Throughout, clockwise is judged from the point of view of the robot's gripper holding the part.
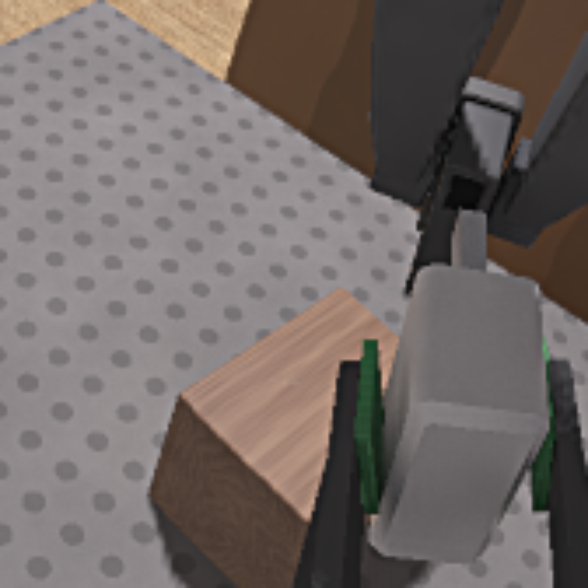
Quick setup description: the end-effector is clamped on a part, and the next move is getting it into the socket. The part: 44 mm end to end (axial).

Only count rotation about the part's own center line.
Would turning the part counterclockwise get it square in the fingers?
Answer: Yes
